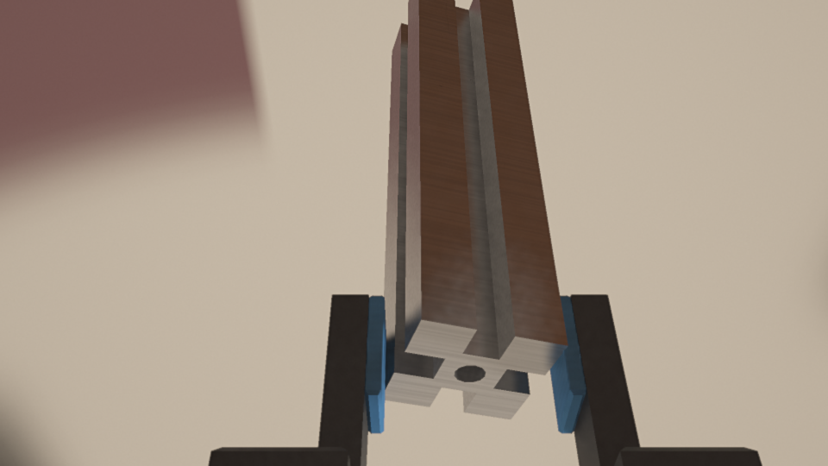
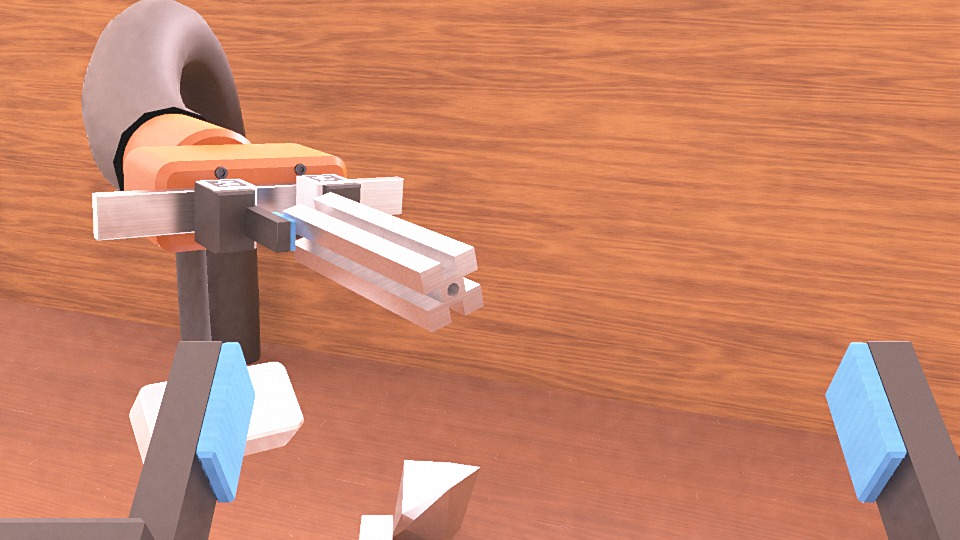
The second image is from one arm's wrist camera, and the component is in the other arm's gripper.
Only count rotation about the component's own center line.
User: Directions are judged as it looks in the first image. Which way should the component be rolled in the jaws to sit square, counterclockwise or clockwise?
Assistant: Counterclockwise
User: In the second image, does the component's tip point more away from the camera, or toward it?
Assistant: Toward
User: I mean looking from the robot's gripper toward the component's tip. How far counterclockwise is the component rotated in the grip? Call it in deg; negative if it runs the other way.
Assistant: -16.6
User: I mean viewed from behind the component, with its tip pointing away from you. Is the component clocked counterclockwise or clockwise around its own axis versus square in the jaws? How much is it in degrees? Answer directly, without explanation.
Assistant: Clockwise, 16.6°
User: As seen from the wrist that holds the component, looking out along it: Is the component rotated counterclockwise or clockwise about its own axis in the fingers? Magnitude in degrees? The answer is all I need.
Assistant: Clockwise, 16.6°
